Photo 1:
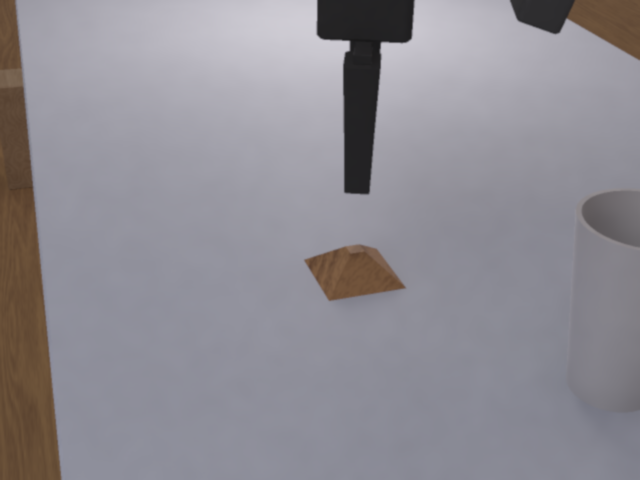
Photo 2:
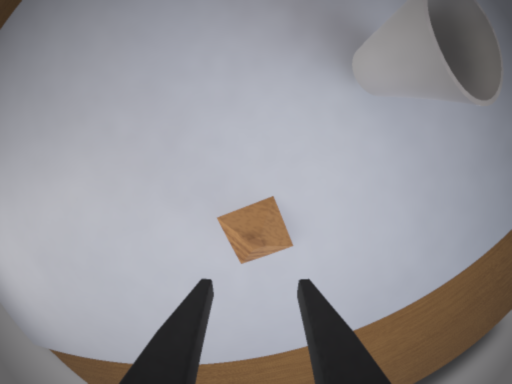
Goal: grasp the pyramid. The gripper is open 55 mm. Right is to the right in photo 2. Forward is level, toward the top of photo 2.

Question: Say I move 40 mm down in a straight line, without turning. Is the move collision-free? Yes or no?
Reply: Yes
